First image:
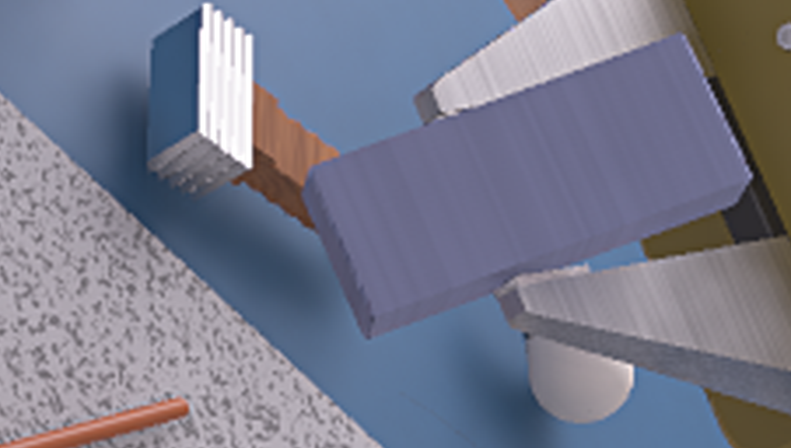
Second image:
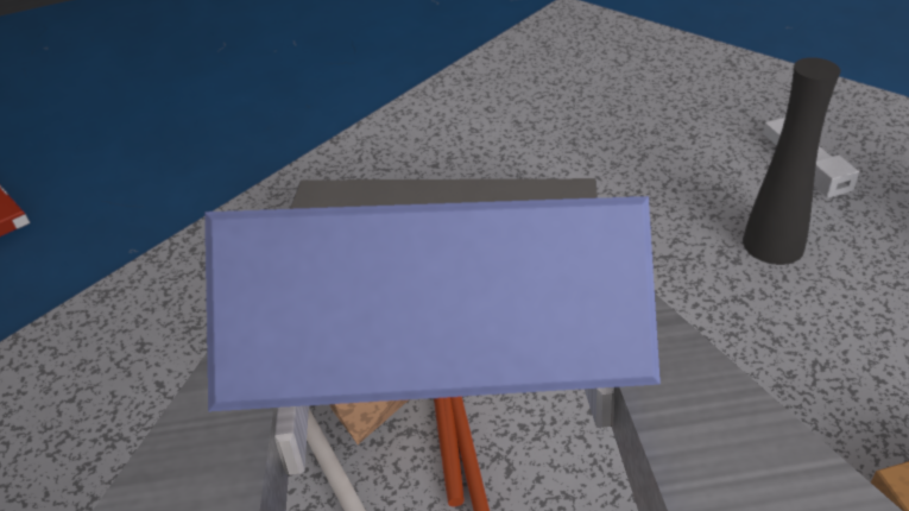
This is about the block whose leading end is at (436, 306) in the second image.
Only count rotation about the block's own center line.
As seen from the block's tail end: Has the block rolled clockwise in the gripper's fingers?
yes
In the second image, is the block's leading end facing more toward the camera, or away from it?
away
